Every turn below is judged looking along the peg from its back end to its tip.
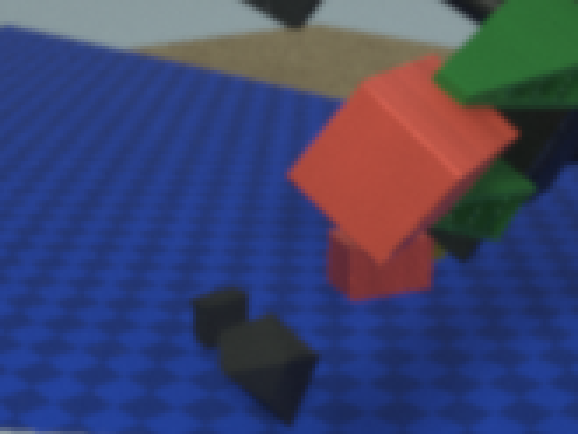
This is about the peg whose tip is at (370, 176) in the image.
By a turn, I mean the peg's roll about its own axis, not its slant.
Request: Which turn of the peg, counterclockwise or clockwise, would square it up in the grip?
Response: Clockwise
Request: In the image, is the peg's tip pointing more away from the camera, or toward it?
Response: Toward
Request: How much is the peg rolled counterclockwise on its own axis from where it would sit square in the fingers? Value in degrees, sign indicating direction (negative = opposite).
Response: 7
